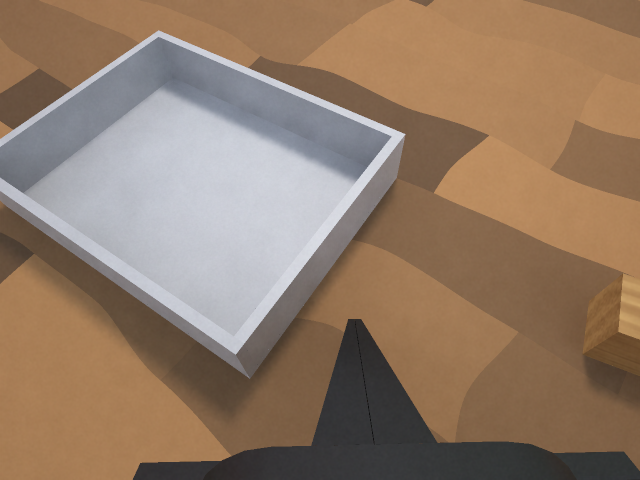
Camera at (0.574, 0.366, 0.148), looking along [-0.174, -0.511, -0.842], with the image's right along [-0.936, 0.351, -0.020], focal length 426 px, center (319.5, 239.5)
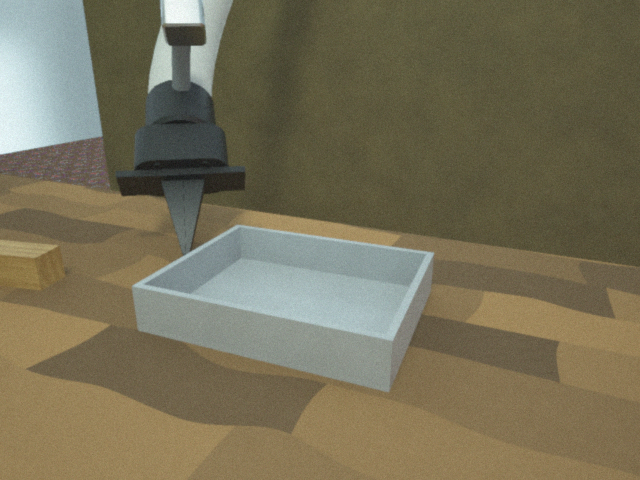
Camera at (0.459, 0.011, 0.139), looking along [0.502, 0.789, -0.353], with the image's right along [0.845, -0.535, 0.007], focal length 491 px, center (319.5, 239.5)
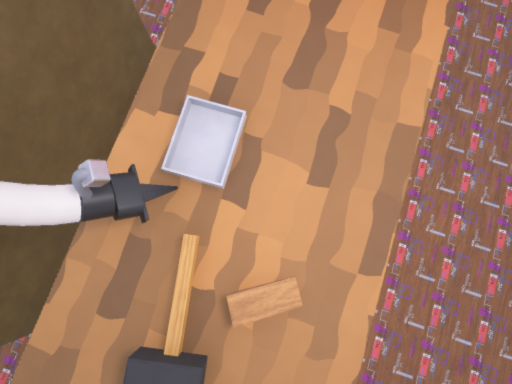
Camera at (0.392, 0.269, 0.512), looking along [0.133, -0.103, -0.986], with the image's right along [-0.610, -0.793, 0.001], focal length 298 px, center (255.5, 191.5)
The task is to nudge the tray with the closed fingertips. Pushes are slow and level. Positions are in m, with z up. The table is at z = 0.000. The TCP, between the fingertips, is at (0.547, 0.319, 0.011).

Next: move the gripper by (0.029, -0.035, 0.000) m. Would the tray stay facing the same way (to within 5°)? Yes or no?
No

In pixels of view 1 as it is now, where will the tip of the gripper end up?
(244, 267)
